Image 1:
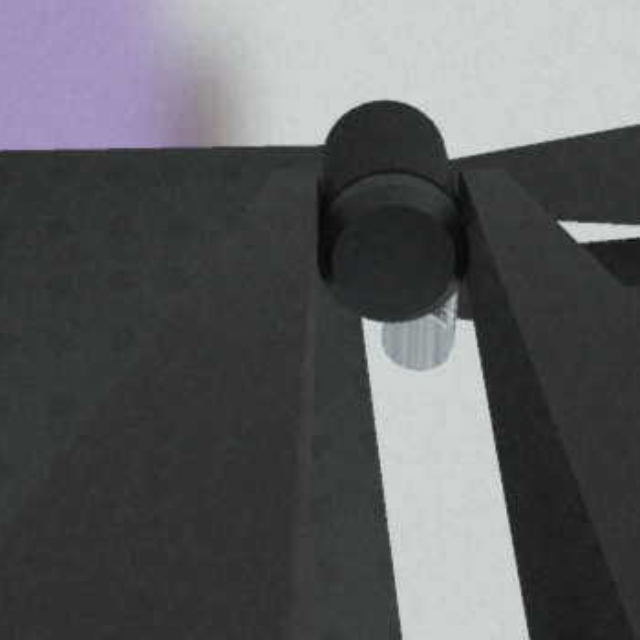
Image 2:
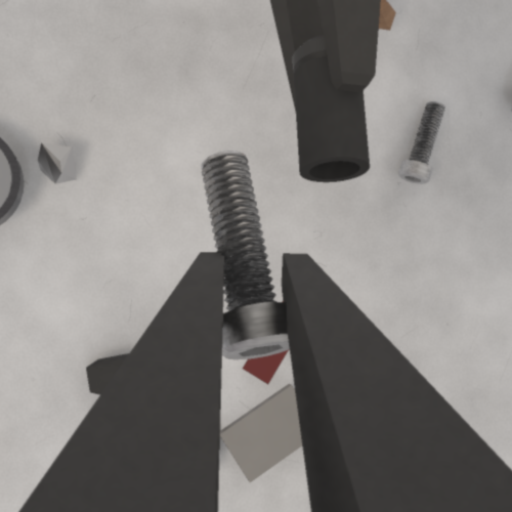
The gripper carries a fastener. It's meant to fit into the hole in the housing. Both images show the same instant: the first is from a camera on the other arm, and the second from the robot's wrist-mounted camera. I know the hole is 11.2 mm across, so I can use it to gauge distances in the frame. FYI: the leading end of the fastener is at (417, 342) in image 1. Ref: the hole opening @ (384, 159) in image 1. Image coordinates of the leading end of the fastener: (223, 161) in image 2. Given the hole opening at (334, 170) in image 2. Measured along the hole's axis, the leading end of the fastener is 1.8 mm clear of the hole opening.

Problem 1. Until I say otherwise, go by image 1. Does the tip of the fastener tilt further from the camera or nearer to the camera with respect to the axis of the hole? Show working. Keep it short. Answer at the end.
Tip at (417, 342)
10 mm back along its center line: (422, 301)
If it were straight, that would be at (413, 308)
The difference has a component of 6.3 px nearer to the camera
At about 6.3 px/mm, that's 6.3 / 6.3 = 1.0 mm
Its back end leans asin(1.0 / 10) = 6° that way, so its tip points further from the camera
Answer: Further

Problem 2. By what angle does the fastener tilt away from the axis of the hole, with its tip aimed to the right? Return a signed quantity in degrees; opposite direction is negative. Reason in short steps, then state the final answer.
Tip at (417, 342)
10 mm back along its center line: (422, 301)
If it were straight, that would be at (413, 308)
The difference has a component of 9.7 px to the right
At about 7.07 px/mm, that's 9.7 / 7.07 = 1.4 mm
Its back end leans asin(1.4 / 10) = 8° that way, so its tip points to the left
Answer: -8

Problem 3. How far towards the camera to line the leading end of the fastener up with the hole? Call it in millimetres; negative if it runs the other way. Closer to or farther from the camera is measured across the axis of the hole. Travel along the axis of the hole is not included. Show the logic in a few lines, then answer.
Image 1: tip at (417, 342), hole at (384, 159)
Image 2: tip at (223, 161), hole at (334, 170)
Let g be the gap along the axis, d the offset away from image 1's camera, and s the offset to the right in image 1
s ≈ 1.7 mm
In image 1 it looks -24.9 mm out along the axis: 0.35 g - 0.94 d + 0.02 s = -24.9
In image 2 it looks -4.0 mm out along the axis: 0.94 g - 0.19 d - 0.3 s = -4.0
Solving: g = 1.8 mm, d = 27.2 mm
Answer: 27.2
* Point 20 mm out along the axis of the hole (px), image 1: (379, 110)
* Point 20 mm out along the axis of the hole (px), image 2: (340, 257)
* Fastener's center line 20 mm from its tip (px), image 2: (241, 252)
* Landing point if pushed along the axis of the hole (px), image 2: (223, 153)
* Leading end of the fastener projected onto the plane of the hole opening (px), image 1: (418, 349)
